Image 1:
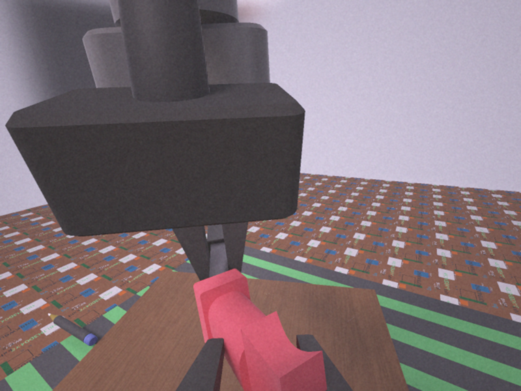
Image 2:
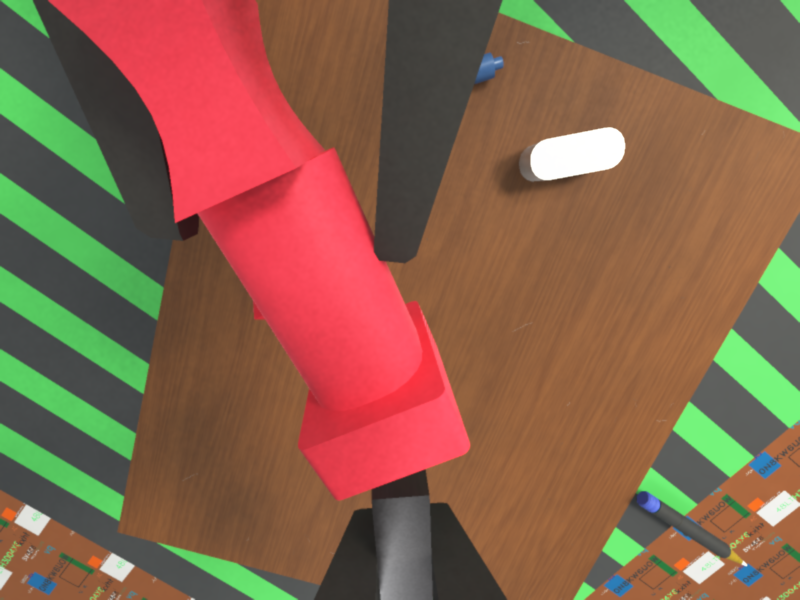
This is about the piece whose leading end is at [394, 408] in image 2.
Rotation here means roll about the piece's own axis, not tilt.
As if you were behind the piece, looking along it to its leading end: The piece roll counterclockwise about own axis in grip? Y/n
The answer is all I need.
Yes
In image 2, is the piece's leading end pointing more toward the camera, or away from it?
Away
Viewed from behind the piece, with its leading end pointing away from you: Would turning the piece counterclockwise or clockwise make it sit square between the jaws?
Clockwise
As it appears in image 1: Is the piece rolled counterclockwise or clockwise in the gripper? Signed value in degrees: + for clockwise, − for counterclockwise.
-7.8
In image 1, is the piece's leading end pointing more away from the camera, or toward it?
Away
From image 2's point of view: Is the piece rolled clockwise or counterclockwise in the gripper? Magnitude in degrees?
7.8 degrees counterclockwise
